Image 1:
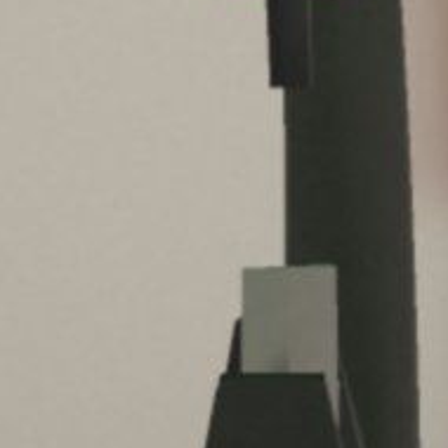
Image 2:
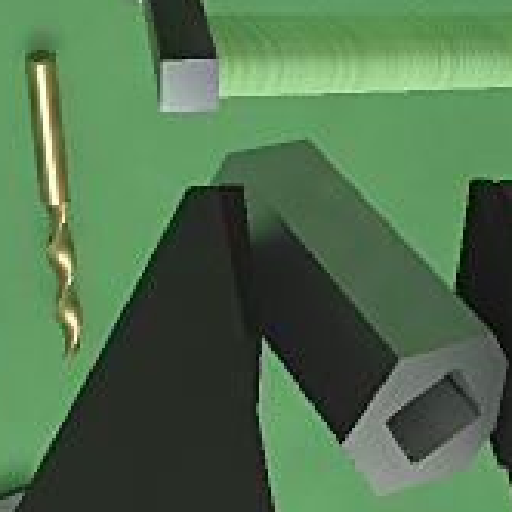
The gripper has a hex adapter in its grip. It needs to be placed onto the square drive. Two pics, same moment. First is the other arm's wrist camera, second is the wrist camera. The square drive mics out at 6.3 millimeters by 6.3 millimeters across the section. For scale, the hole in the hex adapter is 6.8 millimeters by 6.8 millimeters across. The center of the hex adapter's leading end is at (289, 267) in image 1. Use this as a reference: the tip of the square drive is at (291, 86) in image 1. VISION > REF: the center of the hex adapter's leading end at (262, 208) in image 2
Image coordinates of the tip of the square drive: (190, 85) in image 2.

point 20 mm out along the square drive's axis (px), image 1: (296, 217)
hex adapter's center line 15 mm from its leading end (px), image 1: (290, 367)
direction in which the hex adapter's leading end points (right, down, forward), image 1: [0.00, -0.95, 0.31]
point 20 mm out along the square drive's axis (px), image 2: (211, 181)
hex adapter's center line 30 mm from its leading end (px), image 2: (426, 408)
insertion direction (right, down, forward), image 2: [-0.05, -0.41, 0.91]
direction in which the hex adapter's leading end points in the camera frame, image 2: [-0.33, -0.39, 0.86]
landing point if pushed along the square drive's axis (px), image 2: (225, 76)
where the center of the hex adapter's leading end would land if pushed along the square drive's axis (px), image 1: (283, 88)
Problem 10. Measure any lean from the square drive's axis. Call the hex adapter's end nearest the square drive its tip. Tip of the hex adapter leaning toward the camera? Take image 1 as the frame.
No
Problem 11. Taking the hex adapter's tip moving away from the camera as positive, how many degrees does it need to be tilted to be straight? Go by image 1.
-16°
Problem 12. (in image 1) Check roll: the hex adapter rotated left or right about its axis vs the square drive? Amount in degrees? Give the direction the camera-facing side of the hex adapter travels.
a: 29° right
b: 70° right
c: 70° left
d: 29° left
d
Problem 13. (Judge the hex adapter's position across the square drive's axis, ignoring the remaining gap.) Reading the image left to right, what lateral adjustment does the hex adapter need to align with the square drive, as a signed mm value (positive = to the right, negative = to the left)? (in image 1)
+1 mm
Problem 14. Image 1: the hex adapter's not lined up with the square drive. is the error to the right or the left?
to the left
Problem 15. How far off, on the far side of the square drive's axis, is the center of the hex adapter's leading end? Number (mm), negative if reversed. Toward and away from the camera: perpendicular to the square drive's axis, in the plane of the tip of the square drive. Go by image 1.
-4
